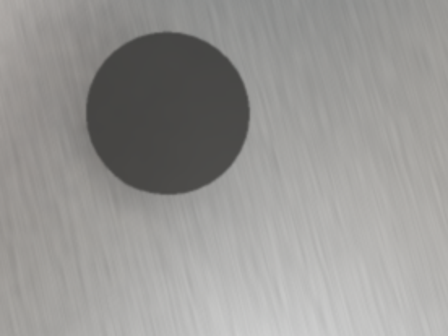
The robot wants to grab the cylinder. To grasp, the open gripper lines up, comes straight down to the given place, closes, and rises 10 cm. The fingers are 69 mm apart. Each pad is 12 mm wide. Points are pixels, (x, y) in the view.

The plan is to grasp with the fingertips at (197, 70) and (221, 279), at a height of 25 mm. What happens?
A finger hits the cylinder on the way in.
